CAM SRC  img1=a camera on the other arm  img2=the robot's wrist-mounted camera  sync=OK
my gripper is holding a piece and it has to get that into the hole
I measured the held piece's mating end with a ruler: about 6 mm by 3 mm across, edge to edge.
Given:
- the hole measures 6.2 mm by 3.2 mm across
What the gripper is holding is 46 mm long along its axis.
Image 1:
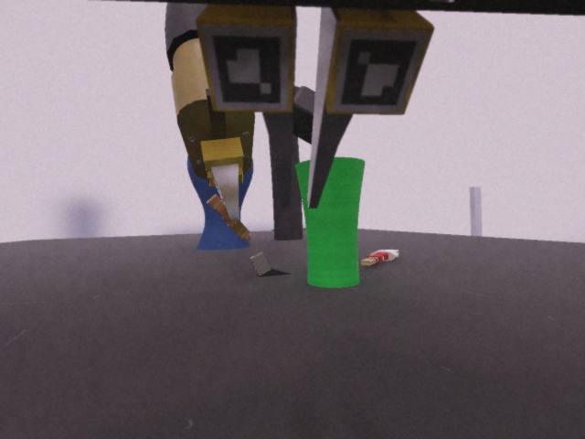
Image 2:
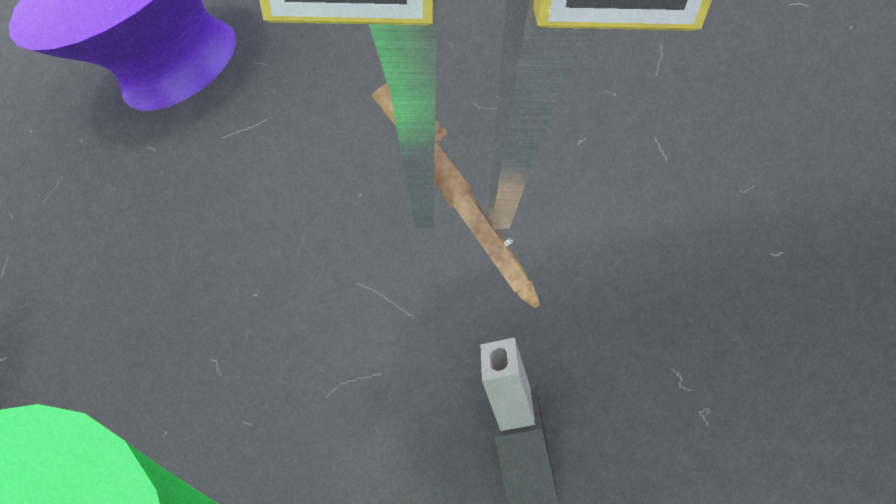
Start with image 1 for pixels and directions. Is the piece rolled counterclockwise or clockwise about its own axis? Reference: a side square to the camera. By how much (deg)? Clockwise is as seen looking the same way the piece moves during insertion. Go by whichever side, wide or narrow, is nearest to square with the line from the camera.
Unclear from this view: probably between 9.0° clockwise and 53.0° counterclockwise. I'd look again from closer, or from another side.
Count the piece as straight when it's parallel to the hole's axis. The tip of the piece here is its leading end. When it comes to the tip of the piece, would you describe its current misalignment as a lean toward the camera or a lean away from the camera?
Away
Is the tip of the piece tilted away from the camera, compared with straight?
Yes
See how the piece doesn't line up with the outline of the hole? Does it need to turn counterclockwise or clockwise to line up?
clockwise
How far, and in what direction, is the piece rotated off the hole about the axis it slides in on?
9.6 degrees counterclockwise
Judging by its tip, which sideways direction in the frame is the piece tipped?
Right
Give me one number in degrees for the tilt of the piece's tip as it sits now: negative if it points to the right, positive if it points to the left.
-15.0°
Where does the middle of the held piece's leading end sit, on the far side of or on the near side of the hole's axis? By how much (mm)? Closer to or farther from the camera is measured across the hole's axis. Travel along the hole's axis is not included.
9.9 mm to the far side
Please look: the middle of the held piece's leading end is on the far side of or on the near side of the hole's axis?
far side
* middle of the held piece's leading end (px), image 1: (249, 239)
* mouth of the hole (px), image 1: (256, 255)
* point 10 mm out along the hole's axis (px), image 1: (250, 243)
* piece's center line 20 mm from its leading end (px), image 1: (234, 222)
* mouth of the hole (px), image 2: (498, 358)
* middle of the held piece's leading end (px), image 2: (536, 304)
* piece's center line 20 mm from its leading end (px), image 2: (472, 213)
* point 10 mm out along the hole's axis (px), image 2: (485, 320)
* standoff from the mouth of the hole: 12.2 mm
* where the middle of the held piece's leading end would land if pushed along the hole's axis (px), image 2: (549, 353)
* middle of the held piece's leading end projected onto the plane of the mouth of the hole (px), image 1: (256, 253)
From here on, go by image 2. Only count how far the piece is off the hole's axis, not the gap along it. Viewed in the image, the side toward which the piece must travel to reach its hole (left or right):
Left
